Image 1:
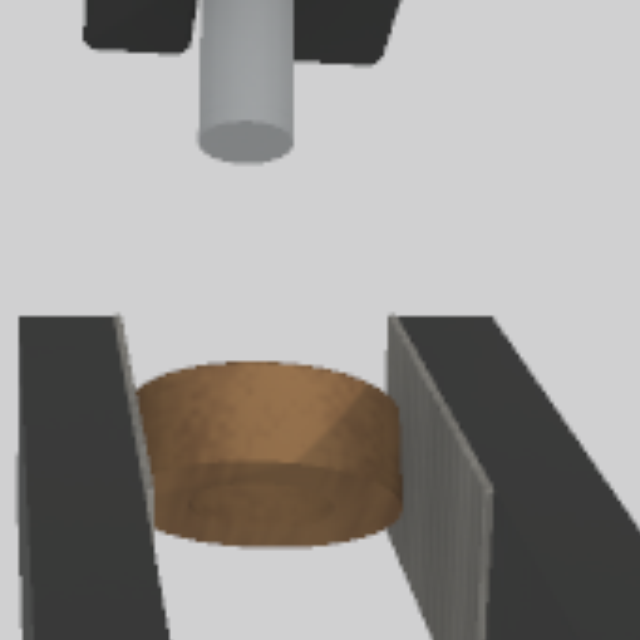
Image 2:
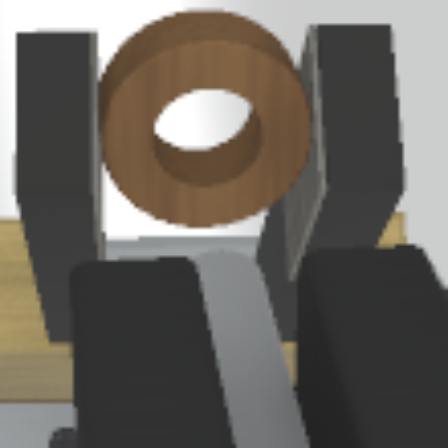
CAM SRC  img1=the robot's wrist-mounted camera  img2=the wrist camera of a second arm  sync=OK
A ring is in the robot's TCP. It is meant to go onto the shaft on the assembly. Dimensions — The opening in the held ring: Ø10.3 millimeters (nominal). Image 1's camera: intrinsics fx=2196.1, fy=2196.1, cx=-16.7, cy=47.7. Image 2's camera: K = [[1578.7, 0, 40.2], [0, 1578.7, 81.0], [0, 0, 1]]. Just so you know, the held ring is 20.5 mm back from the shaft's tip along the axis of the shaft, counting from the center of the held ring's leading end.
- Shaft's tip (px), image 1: (245, 143)
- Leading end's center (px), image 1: (261, 410)
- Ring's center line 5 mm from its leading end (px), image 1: (261, 476)
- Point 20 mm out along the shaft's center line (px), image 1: (243, 390)
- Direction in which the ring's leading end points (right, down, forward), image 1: [0.07, -0.87, 0.49]
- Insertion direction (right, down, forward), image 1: [0.07, -0.87, 0.49]
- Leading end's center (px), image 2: (207, 138)
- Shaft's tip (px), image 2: (219, 286)
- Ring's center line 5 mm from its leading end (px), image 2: (201, 113)
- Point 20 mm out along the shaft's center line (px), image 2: (191, 165)
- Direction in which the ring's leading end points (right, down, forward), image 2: [0.03, 0.45, -0.89]
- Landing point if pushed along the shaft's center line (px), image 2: (239, 260)
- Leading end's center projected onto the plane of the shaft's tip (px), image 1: (262, 158)
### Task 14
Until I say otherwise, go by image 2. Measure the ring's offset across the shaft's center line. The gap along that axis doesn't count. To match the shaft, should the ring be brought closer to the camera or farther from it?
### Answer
Farther
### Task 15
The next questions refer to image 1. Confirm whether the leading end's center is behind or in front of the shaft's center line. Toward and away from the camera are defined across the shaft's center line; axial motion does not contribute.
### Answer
Behind
